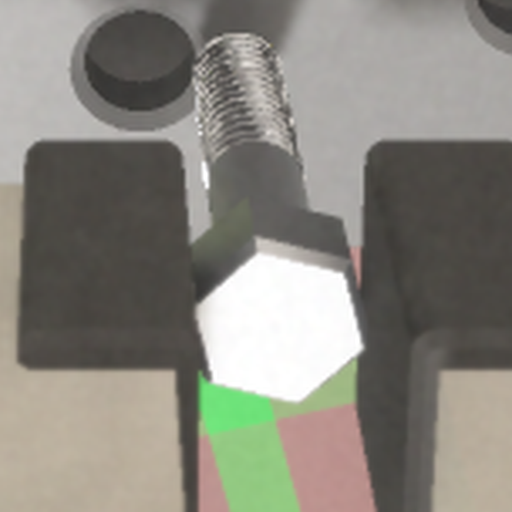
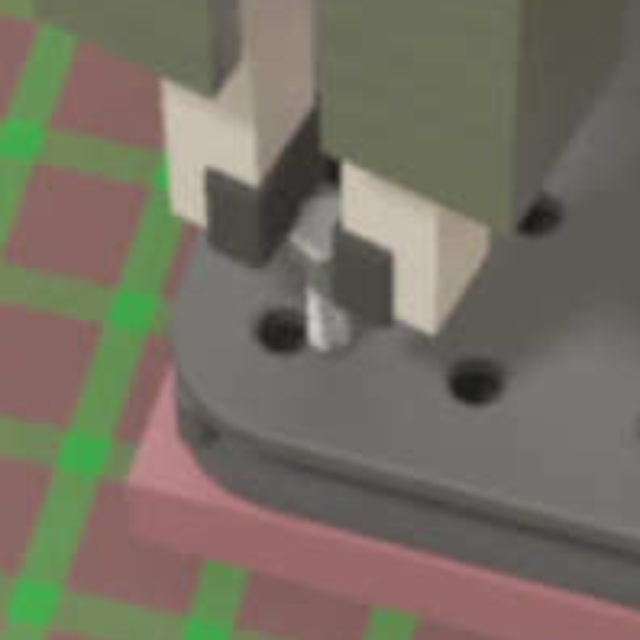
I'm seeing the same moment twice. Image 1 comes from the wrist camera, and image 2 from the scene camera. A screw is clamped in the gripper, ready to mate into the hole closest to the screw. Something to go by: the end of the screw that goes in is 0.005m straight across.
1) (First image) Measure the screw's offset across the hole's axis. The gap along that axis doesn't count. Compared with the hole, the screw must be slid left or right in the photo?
Left
